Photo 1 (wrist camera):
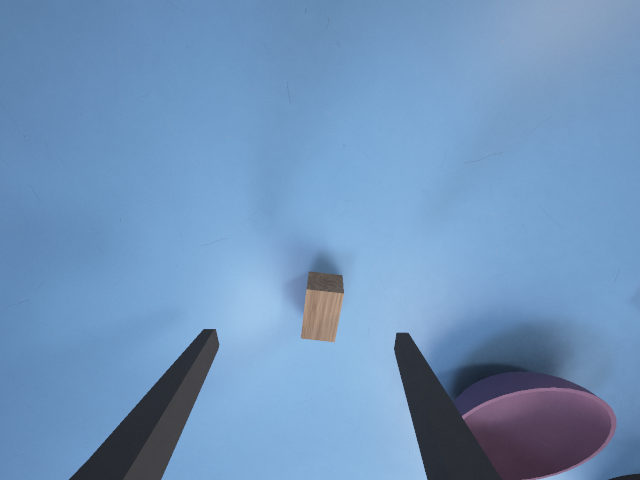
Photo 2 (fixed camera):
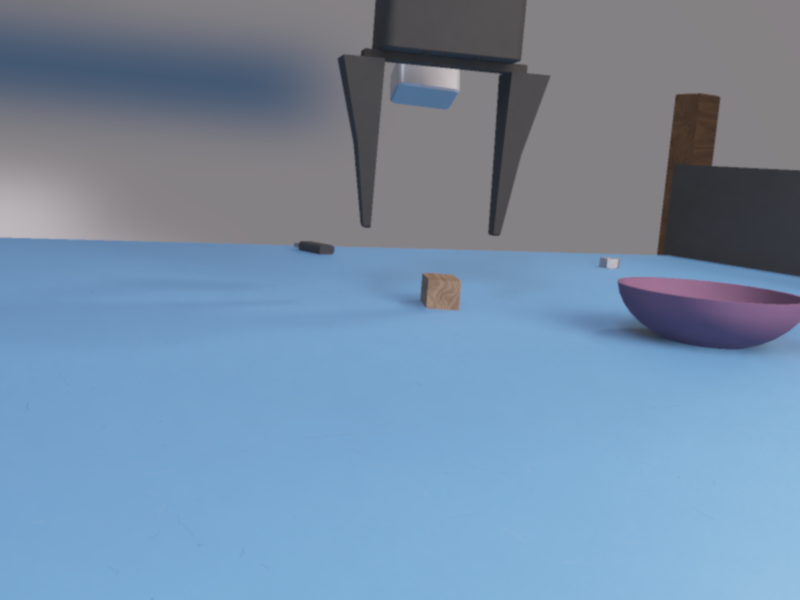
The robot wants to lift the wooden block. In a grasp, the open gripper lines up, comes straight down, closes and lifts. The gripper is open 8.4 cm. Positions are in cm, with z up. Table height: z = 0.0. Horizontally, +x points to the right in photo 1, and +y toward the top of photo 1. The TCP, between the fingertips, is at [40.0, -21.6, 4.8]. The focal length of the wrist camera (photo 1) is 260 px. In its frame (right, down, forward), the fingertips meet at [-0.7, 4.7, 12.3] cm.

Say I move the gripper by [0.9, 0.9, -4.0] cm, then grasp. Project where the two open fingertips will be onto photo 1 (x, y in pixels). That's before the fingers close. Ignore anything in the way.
[255, 275] and [396, 277]

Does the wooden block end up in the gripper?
Yes
